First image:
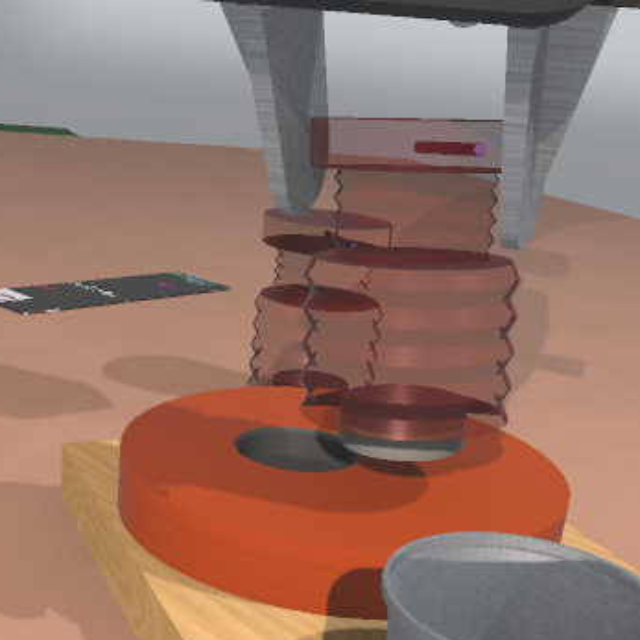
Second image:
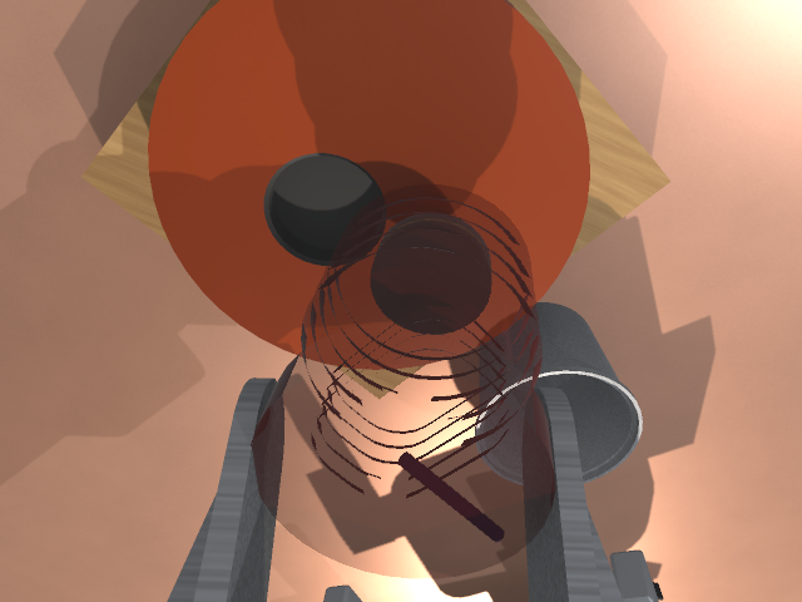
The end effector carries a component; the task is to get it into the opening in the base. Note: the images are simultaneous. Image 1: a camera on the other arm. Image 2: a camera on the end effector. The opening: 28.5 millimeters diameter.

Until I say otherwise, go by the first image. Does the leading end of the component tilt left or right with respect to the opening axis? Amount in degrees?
right, 4.7°
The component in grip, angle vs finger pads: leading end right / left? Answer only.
right
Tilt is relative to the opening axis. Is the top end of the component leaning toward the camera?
No
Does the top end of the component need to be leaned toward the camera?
Yes
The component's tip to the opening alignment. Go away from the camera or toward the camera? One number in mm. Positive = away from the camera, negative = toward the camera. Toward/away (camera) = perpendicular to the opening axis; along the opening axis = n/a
15.4
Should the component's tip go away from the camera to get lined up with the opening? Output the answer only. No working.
yes
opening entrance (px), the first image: (297, 448)
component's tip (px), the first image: (401, 443)
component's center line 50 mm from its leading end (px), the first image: (414, 211)
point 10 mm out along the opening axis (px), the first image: (301, 408)
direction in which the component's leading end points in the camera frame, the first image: [-0.02, 0.95, 0.31]
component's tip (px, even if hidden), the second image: (433, 263)
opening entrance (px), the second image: (325, 212)
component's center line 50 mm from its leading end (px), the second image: (411, 402)
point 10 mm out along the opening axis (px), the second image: (319, 231)
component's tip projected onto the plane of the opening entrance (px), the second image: (432, 244)
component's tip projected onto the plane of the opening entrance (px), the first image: (394, 484)
